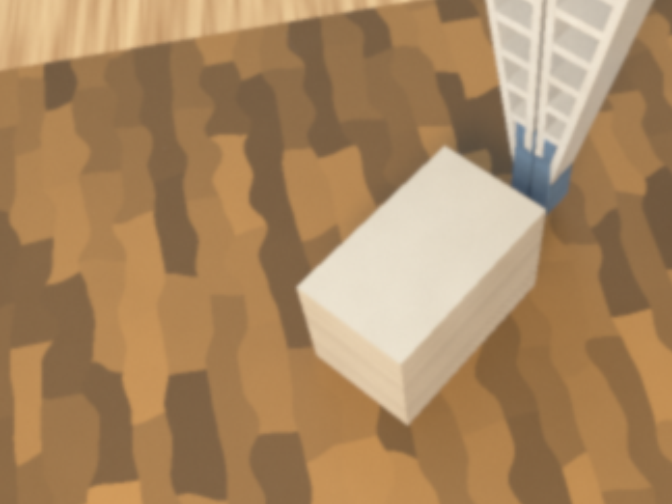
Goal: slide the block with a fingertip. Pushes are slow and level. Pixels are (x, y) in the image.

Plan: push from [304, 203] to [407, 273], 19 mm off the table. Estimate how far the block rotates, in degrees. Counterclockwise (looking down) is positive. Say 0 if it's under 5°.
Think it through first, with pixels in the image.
In the image, it goes mostly right.
The center of mass is at [426, 285]. Projected to the push's height, it's at [426, 290].
The push's line passes through the center of mass.
Pushing right, through the center of mass, slides it with almost no turn.
Answer: 0
